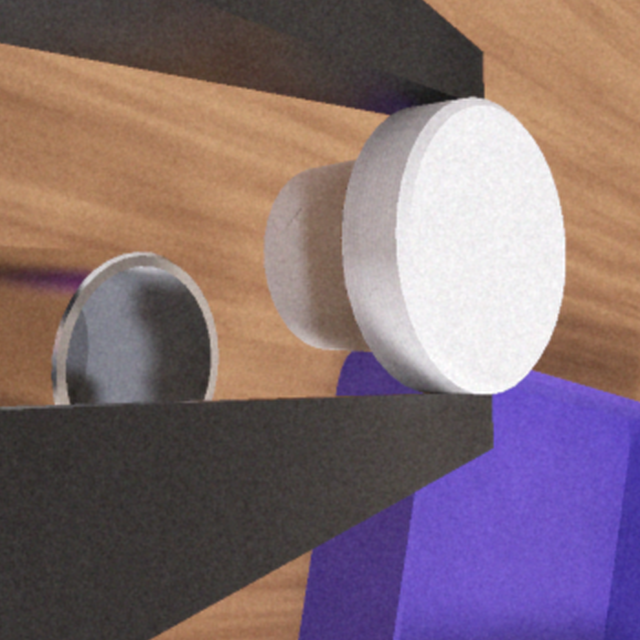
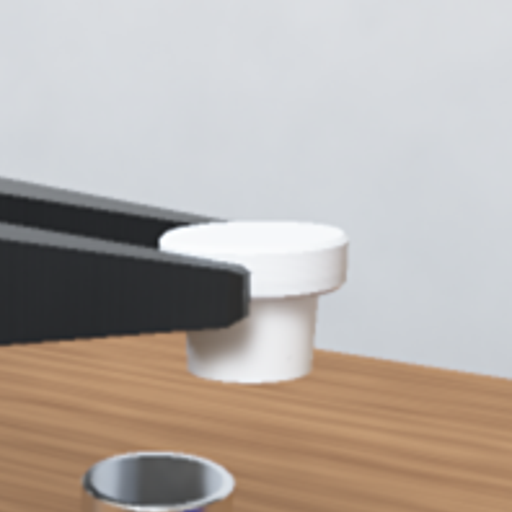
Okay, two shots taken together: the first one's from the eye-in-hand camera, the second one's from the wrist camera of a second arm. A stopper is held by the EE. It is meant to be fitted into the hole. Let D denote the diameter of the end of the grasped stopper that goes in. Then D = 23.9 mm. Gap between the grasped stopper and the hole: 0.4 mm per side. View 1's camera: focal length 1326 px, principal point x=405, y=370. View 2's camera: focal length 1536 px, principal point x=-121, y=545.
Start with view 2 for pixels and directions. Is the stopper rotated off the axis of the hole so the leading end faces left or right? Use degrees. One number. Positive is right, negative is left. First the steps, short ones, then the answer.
Leading end at x=248, y=368
20 mm back along its center line: x=252, y=260
If it were straight, that would be at x=254, y=263
The difference has a component of 1.6 px left
At about 5.64 px/mm, that's 1.6 / 5.64 = 0.3 mm
Its rear end leans asin(0.3 / 20) = 1° that way, so its leading end points right
Answer: 1
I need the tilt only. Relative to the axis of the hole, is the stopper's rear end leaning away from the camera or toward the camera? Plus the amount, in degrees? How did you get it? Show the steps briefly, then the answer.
Leading end at x=248, y=368
20 mm back along its center line: x=252, y=260
If it were straight, that would be at x=254, y=263
The difference has a component of 2.8 px away from the camera
At about 1.43 px/mm, that's 2.8 / 1.43 = 2.0 mm
Its rear end leans asin(2.0 / 20) = 6° that way, so its leading end points toward the camera
Answer: 6 deg away
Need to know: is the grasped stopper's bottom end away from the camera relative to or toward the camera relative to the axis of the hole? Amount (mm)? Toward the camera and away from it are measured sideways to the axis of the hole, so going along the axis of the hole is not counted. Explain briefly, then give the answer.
View 2: leading end at x=248, y=368, hole at x=157, y=479
View 1: leading end at x=326, y=258, hole at x=142, y=365
Let g be the gap along the axis, d the offset away from view 2's camera, and s the offset to the right in view 2
s ≈ 16.1 mm
In view 2 it looks 21.1 mm out along the axis: 0.92 g + 0.39 d - 0.01 s = 21.1
In view 1 it looks -15.7 mm across the axis (down is positive): -0.91 d - 0.41 s = -15.7
Solving: g = 18.9 mm, d = 10.0 mm
Answer: 10.0 mm away
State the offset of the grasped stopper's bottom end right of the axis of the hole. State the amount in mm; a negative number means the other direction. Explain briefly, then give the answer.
Leading end at x=248, y=368, hole at x=157, y=479
Gap along the axis ≈ 18.9 mm
Pushed straight in, it lands at x=244, y=461
Its miss has a component of 86.1 px right
Scale that way ≈ 5.36 px/mm
Offset = 86.1 / 5.36 = 16.1 mm
Answer: 16.1
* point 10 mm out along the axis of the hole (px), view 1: x=201, y=371
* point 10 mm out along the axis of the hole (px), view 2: x=158, y=429
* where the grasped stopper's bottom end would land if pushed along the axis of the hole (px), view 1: x=214, y=253
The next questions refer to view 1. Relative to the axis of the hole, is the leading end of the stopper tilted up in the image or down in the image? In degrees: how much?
5 deg down
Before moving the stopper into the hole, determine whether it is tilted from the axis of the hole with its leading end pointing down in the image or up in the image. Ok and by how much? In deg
5 deg down
